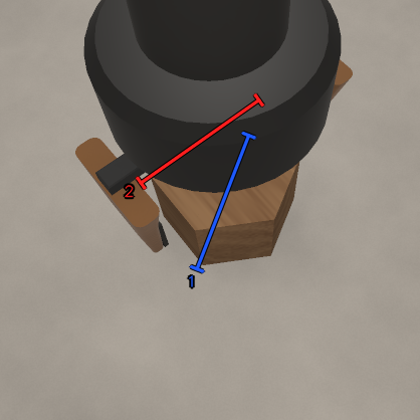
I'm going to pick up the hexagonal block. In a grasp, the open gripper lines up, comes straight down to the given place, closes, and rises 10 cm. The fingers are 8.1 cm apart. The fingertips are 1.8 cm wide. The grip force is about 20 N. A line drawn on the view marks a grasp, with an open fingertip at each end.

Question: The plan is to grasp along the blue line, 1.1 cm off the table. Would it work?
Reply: Yes.
